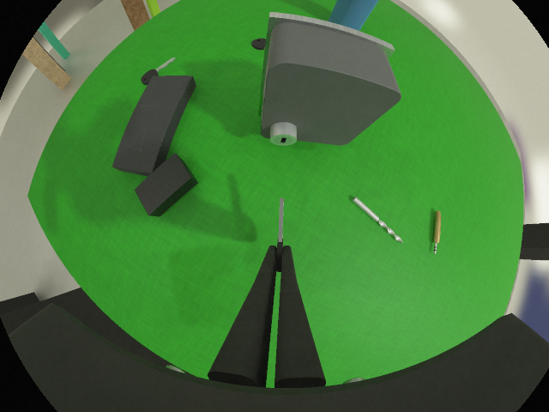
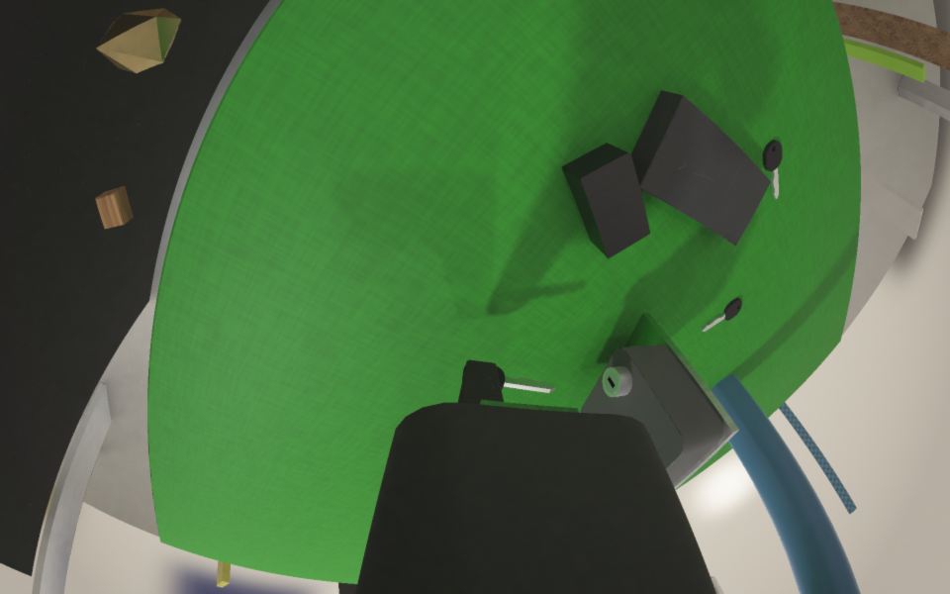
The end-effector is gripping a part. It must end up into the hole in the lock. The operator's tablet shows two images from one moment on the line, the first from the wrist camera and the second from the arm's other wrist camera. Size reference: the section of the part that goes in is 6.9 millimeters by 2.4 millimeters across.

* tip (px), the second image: (554, 387)
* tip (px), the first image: (281, 197)

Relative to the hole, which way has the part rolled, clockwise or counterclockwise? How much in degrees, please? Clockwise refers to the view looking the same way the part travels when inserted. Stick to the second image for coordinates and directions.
Hard to tell from this view: probably between 15.0° clockwise and 15.0° counterclockwise. A closer look or another angle would help.
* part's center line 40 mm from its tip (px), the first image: (279, 257)
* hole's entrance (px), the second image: (611, 382)
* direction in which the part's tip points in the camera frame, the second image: [0.98, 0.18, 0.04]

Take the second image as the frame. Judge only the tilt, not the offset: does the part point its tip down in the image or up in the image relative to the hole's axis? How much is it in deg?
down, 12.4°
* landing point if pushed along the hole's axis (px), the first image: (282, 140)
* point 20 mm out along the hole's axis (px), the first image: (283, 169)
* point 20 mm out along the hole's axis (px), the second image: (582, 385)
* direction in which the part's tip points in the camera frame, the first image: [0.04, -0.98, -0.19]
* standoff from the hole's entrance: 38 mm

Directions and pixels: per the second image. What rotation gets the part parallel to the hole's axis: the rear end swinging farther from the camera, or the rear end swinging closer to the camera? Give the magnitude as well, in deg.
closer, 10.5°

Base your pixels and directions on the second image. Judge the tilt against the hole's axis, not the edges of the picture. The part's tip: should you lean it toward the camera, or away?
away
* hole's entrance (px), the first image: (283, 140)
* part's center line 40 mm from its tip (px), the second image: (479, 376)
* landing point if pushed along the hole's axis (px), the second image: (611, 381)

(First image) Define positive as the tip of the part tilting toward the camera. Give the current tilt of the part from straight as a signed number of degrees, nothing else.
16.1

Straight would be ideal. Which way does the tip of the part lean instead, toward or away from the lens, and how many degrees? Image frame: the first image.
Toward the lens, 16.1°
